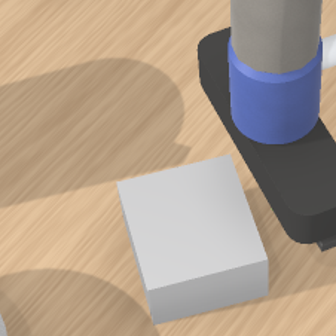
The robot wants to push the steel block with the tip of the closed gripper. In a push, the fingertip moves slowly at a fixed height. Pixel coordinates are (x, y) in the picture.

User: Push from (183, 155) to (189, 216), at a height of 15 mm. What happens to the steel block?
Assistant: It slides along with almost no turn.
